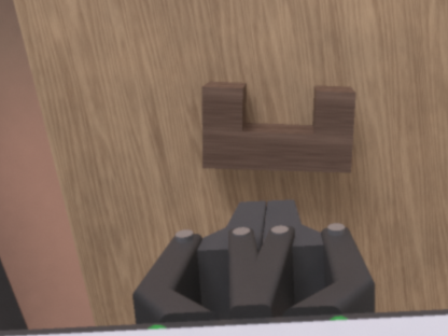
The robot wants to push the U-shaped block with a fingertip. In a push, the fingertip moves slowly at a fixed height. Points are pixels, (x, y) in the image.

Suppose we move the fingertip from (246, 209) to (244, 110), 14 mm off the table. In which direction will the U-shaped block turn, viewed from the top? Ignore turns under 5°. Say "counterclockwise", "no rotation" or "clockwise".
clockwise
